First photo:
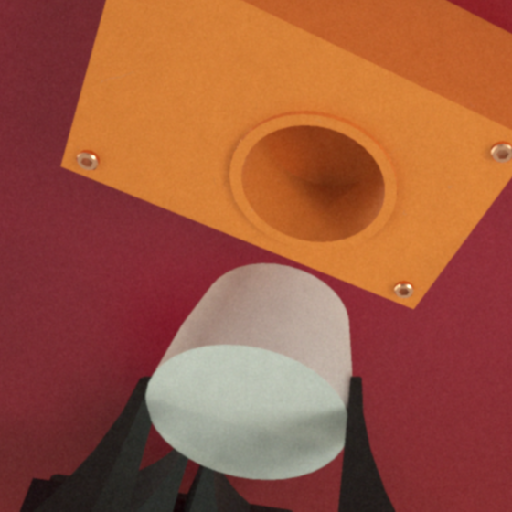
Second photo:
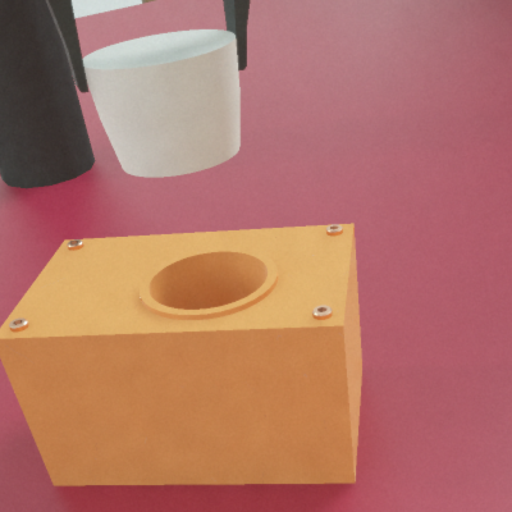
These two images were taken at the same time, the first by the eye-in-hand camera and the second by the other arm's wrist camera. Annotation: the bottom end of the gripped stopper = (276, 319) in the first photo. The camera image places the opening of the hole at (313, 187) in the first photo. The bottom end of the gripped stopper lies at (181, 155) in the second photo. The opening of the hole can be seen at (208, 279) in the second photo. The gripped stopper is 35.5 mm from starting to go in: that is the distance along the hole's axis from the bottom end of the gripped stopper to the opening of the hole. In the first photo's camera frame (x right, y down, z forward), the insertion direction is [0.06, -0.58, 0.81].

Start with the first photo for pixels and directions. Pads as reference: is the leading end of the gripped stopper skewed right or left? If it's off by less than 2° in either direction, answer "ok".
Right
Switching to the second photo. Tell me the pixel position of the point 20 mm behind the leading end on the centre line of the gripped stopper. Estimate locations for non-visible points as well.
(161, 63)
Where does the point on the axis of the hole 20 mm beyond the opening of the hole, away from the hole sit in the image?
(194, 208)
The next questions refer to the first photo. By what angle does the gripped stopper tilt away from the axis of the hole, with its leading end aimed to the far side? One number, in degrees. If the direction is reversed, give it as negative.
2
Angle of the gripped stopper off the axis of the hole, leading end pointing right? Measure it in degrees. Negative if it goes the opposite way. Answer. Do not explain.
1
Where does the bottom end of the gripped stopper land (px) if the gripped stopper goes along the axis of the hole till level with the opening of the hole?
(307, 207)
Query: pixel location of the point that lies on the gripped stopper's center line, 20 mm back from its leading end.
(251, 402)
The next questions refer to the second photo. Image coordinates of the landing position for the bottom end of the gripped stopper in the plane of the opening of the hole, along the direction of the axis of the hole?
(207, 289)
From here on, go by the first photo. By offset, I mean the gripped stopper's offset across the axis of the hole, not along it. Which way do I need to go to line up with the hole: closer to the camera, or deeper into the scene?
Closer to the camera.
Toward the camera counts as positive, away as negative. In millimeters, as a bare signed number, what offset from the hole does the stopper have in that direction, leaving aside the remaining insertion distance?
-6
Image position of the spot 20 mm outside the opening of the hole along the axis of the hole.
(297, 244)
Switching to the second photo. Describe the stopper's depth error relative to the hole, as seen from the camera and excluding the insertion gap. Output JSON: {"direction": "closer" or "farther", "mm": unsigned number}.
{"direction": "closer", "mm": 6}
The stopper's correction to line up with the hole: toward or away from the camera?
Away
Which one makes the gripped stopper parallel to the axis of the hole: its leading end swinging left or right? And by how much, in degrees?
Left, 1°
